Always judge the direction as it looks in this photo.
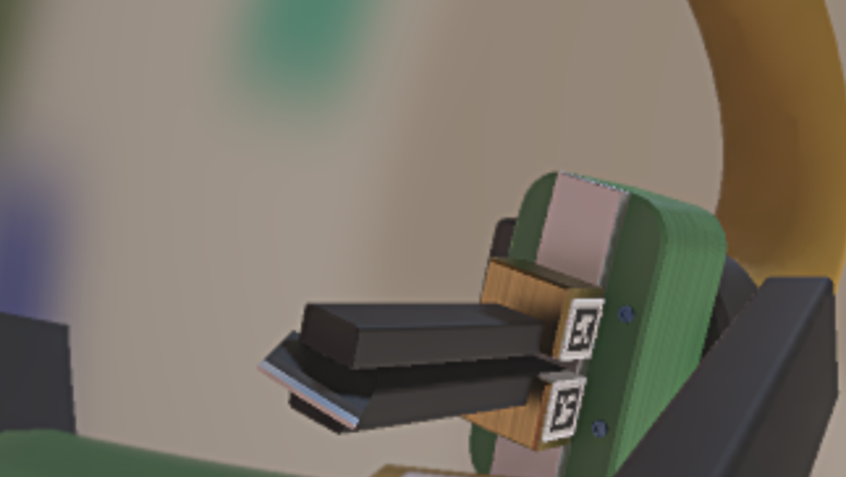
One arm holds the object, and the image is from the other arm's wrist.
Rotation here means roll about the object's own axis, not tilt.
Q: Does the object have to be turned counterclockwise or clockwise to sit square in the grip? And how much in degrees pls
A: 16 degrees counterclockwise
